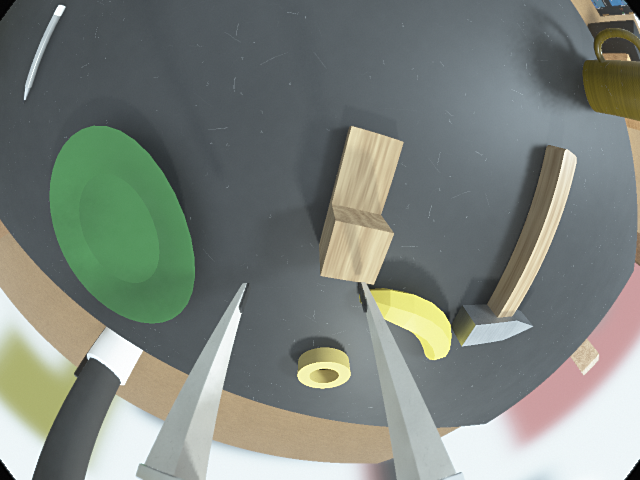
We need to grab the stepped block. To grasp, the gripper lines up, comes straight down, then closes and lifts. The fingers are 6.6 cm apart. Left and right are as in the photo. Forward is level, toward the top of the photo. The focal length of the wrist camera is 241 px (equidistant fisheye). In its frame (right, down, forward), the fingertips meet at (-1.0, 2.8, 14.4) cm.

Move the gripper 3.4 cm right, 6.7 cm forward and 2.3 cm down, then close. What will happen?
The fingers miss it, and close on air.

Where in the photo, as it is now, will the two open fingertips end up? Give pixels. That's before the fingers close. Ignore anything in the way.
(303, 165) and (411, 168)

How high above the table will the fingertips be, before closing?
2.2 cm
